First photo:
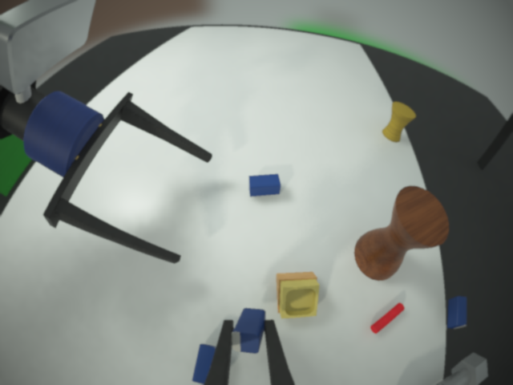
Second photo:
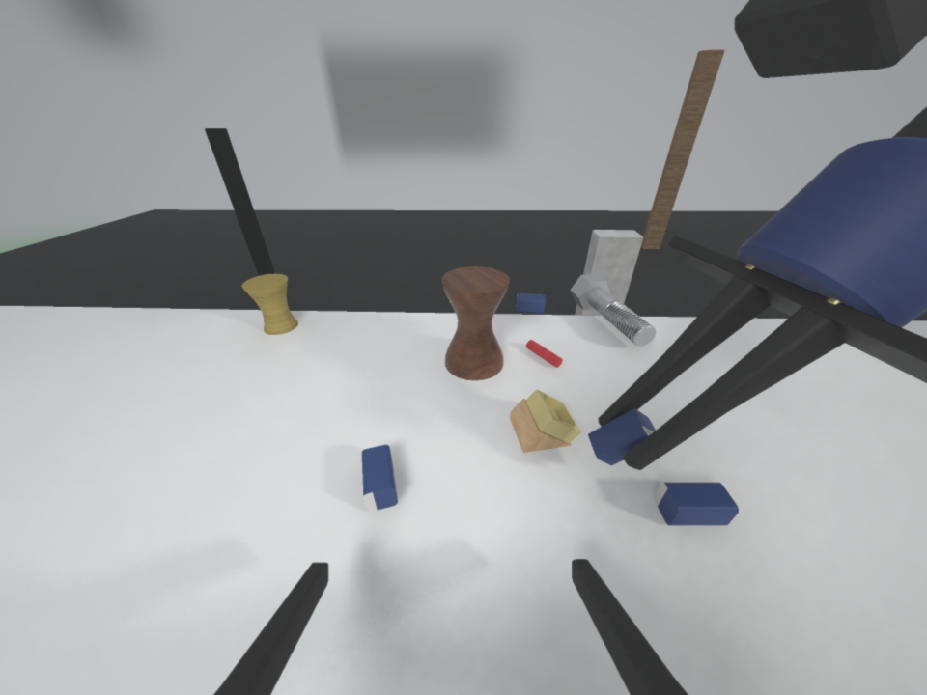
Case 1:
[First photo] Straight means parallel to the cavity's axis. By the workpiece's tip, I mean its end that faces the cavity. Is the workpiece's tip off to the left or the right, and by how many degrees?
The right, 12°
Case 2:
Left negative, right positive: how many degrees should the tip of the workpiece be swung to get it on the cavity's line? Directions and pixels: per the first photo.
-12°
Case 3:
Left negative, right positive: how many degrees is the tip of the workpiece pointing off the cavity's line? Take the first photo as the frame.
12°
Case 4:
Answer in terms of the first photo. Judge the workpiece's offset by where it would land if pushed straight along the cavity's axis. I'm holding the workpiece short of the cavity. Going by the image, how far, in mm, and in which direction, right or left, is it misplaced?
33 mm, left
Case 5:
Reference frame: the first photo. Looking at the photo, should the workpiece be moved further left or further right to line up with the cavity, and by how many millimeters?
Further right, 33 mm
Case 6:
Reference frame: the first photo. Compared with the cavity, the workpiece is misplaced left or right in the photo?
Left
